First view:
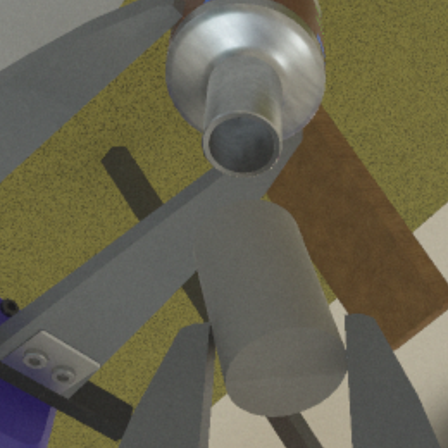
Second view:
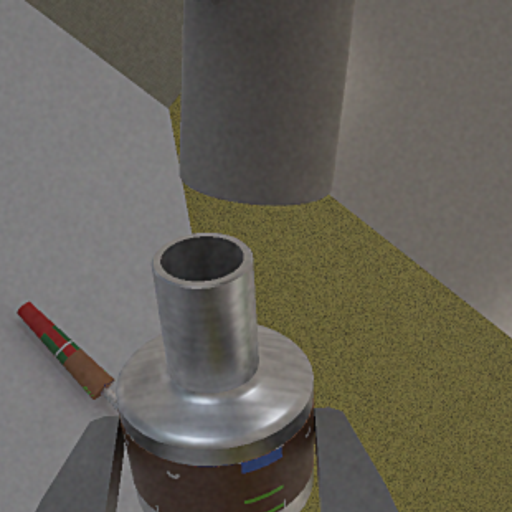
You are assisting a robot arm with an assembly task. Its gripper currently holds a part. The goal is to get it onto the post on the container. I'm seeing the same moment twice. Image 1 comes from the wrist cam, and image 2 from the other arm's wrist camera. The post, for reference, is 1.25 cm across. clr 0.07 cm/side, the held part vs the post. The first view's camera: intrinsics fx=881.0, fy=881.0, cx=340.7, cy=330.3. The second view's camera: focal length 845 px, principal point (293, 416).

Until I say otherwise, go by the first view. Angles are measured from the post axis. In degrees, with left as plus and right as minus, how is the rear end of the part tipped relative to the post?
-13°
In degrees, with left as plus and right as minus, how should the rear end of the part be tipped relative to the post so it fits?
+13°
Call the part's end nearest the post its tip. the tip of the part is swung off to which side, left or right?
left
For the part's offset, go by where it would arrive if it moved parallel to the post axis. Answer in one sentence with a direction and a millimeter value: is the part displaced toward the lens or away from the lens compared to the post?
It is displaced 8.9 mm away from the lens.
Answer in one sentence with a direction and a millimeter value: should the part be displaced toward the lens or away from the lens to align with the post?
It should be displaced 8.9 mm toward the lens.
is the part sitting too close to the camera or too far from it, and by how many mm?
too far from the camera, 8.9 mm
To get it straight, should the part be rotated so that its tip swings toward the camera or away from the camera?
Toward the camera
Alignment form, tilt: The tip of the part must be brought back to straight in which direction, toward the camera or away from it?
The tip must be brought back 4° toward the camera.
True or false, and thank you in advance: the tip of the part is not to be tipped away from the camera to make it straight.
True
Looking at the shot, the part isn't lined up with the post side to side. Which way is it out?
Right
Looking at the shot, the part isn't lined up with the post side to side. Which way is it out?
Right
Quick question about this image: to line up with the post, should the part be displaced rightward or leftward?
It should be displaced leftward.
